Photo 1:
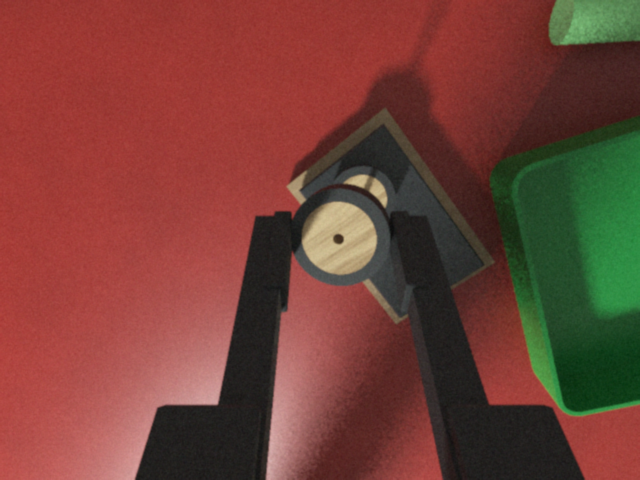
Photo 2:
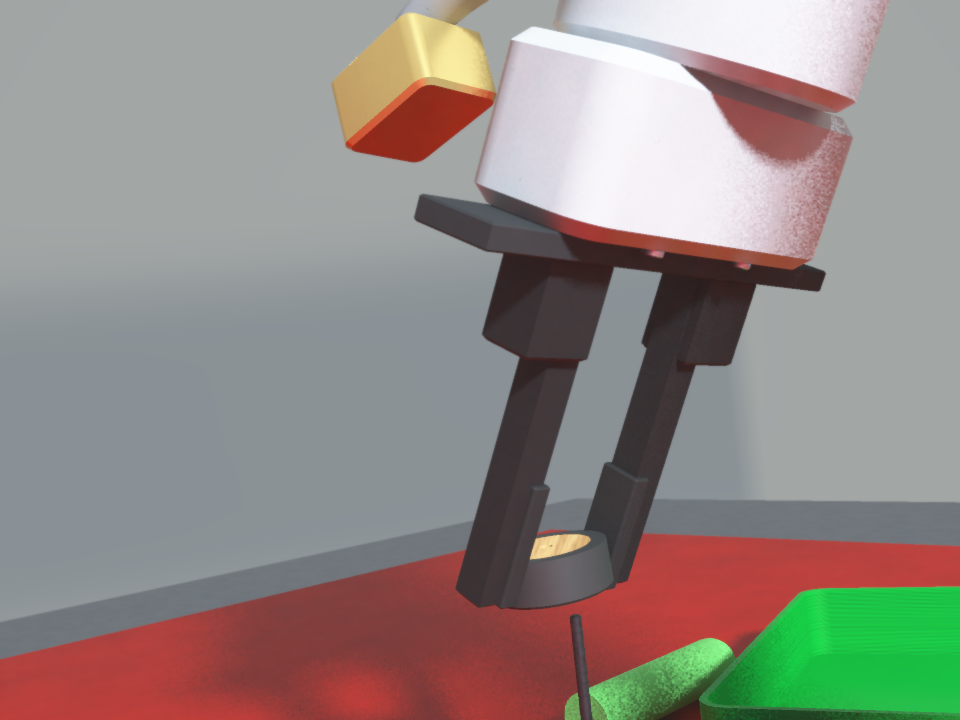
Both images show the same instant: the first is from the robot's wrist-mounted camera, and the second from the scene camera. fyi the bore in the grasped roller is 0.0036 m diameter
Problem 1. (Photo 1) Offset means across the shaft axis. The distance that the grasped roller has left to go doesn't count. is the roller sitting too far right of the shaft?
no
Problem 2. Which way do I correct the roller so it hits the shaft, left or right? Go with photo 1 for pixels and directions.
right
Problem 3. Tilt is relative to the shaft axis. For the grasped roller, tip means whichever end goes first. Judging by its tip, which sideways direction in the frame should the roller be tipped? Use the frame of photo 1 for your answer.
Left
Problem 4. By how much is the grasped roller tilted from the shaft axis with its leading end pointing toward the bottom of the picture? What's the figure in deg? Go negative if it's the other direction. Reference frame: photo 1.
0
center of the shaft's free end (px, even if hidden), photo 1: [363, 224]
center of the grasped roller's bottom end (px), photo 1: [343, 229]
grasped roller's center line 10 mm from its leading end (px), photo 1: [339, 237]
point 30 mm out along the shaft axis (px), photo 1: [365, 250]
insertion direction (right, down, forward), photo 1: [0.09, -0.29, 0.95]
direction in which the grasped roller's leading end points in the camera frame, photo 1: [0.19, -0.28, 0.94]
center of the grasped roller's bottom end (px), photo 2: [553, 591]
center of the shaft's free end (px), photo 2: [575, 614]
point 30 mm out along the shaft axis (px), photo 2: [562, 501]
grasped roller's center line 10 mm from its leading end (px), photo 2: [546, 553]
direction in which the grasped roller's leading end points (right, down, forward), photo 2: [0.18, 0.98, 0.05]
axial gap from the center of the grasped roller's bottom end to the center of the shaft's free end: 0.0077 m
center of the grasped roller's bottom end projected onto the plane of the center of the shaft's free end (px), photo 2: [557, 620]
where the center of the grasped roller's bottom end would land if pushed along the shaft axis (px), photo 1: [344, 223]
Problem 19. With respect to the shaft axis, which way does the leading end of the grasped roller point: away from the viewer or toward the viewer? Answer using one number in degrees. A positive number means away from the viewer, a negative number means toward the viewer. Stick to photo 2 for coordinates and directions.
4
